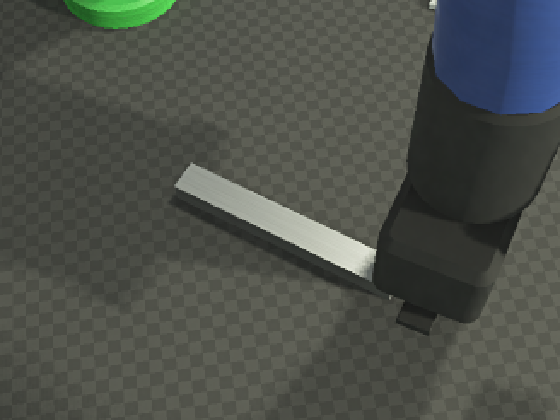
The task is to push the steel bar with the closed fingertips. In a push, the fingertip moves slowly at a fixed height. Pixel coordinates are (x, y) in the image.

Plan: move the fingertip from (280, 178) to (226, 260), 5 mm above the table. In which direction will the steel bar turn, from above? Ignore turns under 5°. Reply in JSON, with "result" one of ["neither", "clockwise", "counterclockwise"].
{"result": "counterclockwise"}
